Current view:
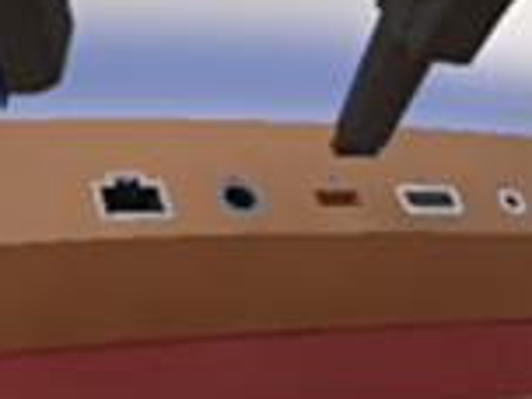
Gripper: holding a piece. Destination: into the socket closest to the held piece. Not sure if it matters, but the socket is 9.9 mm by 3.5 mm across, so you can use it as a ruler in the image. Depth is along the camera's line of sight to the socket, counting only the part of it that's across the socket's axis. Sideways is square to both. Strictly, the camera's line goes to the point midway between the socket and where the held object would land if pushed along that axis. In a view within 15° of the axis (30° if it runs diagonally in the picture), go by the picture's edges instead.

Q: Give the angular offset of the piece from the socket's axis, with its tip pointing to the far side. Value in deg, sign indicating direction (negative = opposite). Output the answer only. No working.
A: -5
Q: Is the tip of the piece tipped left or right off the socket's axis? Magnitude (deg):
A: right, 5°
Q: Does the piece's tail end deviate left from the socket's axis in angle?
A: yes
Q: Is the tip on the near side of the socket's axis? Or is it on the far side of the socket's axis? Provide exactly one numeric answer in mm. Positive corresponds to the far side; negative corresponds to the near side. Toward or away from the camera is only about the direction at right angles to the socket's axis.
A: 3.6
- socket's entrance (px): (339, 197)
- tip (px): (352, 152)
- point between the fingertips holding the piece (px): (409, 14)
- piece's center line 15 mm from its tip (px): (380, 94)
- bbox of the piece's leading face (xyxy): [329, 147, 374, 158]
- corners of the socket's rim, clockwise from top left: (315, 191), (357, 191), (363, 204), (320, 204)
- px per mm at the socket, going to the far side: 3.3
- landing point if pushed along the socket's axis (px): (335, 181)
